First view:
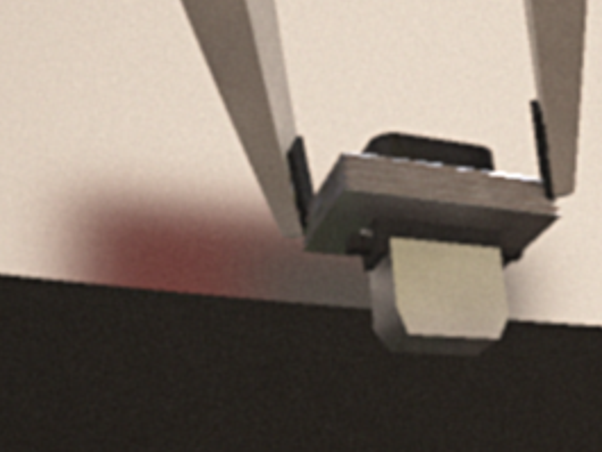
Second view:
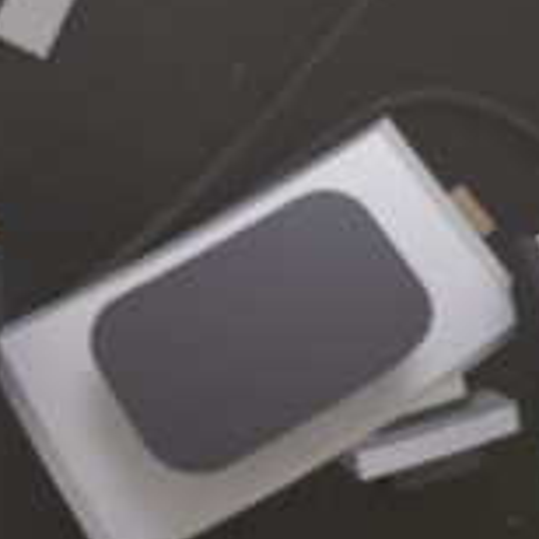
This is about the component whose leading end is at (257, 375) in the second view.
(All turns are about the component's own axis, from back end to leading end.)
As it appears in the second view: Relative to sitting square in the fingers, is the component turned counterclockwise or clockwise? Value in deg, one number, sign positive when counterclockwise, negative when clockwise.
31
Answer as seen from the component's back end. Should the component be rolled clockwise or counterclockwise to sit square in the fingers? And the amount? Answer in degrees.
31 degrees clockwise
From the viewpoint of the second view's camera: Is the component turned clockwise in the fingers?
no
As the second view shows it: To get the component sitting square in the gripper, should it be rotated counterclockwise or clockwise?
clockwise
